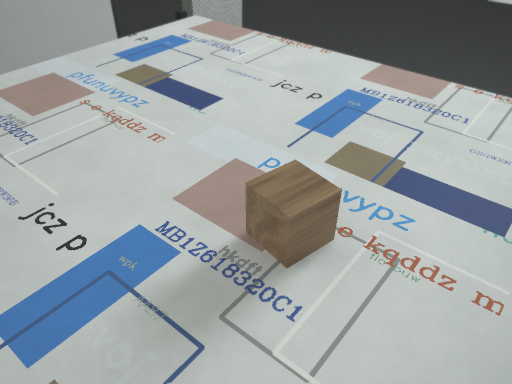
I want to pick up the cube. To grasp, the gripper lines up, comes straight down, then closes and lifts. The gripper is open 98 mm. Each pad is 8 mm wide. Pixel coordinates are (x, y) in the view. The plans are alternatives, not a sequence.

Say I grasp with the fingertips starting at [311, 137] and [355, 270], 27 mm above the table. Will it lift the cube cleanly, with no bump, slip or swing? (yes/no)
no

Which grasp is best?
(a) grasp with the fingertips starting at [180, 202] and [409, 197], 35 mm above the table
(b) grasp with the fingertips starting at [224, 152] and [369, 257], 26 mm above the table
(b)

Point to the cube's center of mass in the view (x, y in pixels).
[291, 212]

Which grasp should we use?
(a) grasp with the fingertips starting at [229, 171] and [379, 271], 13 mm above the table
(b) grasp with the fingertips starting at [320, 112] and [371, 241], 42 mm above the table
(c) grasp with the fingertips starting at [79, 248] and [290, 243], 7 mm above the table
(a)

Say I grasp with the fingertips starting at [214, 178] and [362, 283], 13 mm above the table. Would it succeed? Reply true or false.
true

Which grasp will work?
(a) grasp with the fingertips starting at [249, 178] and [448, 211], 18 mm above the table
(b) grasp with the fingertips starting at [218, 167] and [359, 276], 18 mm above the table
(b)

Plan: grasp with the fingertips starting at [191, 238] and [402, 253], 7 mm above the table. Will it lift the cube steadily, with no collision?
No

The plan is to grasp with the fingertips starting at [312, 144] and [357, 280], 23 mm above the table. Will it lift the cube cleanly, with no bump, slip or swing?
No
